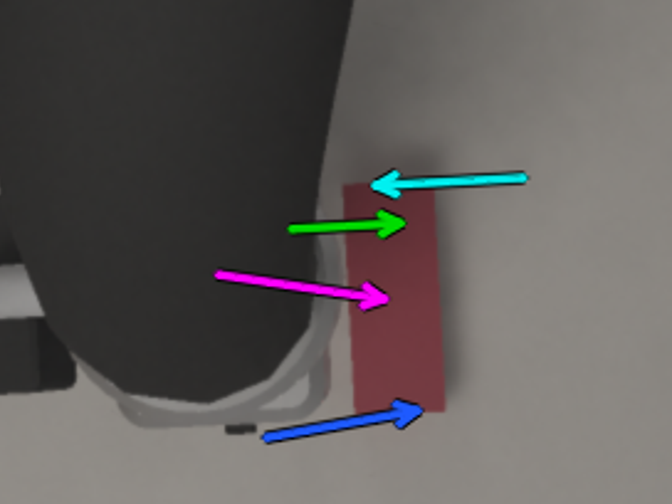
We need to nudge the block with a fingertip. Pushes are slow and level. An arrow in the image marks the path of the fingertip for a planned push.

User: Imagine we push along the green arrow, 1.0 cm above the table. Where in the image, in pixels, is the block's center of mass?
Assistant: (394, 298)

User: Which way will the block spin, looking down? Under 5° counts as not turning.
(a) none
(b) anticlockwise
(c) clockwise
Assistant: c
